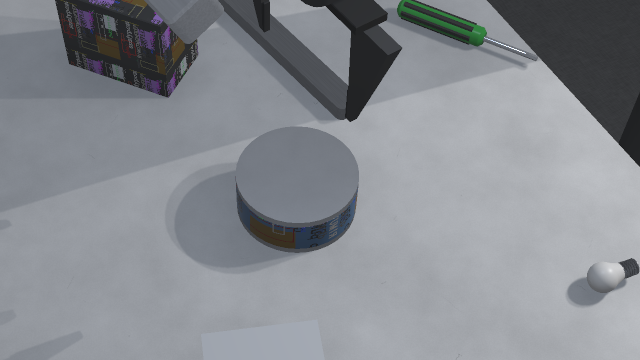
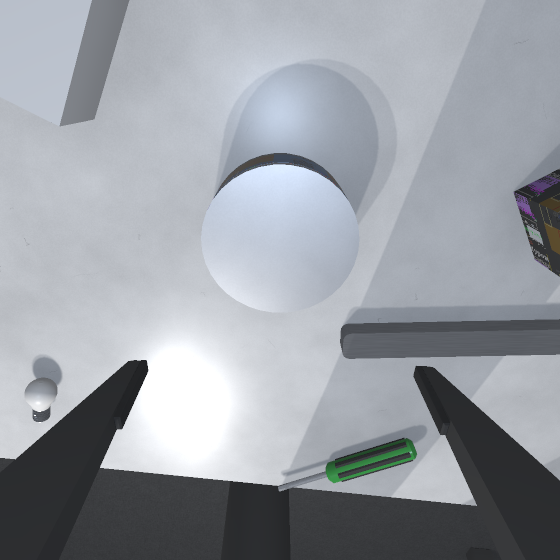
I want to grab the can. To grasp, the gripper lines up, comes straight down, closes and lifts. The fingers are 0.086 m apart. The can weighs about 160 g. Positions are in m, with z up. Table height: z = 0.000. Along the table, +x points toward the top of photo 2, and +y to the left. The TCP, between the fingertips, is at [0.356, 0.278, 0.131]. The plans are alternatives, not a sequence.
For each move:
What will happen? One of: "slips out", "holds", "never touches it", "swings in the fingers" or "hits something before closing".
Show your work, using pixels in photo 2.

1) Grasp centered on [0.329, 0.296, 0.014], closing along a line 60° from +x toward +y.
Open fingertips: [188, 247] and [310, 309]
Their height above the table: 0.014 m
Way in: clear.
The fingers overlap it by 0.021 m from their tips.
They meet a corner or a slope.
That's too steep for friction to hold.
Answer: slips out

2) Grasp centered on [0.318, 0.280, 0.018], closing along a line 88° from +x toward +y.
Open fingertips: [208, 296] and [345, 299]
Their height above the table: 0.018 m
Way in: clear.
The fingers overlap it by 0.017 m from their tips.
They meet a corner or a slope.
That's too steep for friction to hold.
Answer: slips out
